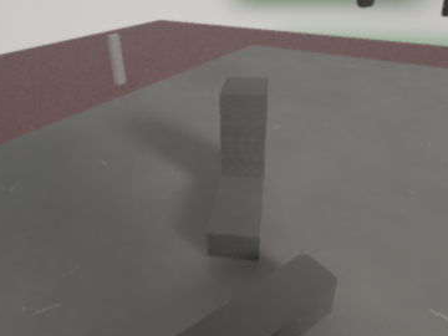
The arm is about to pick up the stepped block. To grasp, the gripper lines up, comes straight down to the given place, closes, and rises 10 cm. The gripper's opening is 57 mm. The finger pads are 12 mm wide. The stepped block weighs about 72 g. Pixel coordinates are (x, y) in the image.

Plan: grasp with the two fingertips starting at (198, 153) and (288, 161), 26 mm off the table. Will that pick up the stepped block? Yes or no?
Yes
